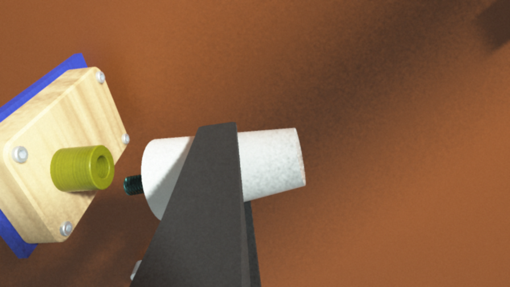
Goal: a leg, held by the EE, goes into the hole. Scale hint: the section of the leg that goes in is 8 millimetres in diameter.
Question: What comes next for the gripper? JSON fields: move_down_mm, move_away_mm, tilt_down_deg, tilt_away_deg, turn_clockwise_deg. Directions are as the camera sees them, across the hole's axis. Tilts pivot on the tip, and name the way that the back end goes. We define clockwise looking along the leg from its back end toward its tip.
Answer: {"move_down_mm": -8.4, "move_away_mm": -2.3, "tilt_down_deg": 5, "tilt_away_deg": 4, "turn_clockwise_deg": 0}
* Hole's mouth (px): (103, 167)
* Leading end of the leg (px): (128, 186)
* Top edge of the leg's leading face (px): (127, 176)
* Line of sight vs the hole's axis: 59°
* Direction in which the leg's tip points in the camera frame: [-0.96, 0.18, 0.21]
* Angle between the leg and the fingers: 85°
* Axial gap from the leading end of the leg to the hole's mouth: 9.2 mm
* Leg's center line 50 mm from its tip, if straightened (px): (250, 177)
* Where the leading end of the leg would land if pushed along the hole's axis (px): (107, 187)
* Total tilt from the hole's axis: 7°
